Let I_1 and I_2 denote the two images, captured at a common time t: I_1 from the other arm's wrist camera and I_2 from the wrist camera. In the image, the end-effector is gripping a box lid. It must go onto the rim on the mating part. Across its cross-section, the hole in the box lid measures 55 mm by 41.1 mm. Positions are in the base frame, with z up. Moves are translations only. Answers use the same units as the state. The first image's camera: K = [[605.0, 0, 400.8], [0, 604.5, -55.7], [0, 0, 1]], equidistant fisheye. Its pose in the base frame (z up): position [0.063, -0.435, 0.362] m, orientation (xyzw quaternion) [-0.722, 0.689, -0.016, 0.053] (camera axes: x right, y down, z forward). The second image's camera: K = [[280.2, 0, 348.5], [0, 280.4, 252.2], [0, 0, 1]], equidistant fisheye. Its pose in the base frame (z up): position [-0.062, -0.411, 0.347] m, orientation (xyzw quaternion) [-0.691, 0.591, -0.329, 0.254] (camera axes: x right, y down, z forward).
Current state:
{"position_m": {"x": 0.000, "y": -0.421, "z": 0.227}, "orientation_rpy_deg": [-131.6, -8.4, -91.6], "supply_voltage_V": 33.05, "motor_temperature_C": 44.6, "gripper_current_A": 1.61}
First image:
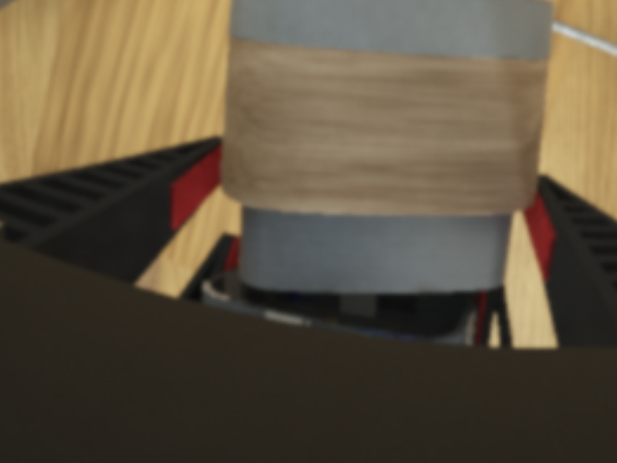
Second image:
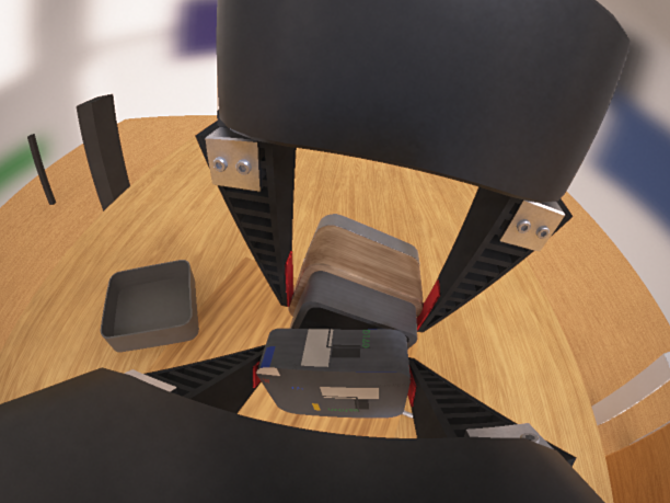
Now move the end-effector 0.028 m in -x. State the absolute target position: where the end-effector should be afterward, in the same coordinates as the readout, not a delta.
{"x": -0.028, "y": -0.421, "z": 0.227}
